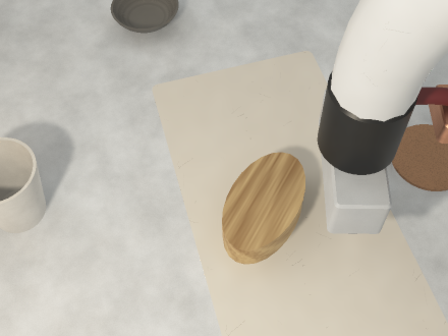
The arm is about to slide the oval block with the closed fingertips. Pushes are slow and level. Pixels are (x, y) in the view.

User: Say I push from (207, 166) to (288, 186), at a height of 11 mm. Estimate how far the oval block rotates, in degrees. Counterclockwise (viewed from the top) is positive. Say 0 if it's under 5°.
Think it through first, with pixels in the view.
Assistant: In the view, it goes mostly right.
The center of mass is at (264, 206).
The push's line passes above the center of mass.
Pushing right, above the center of mass, turns it clockwise.
Answer: -48
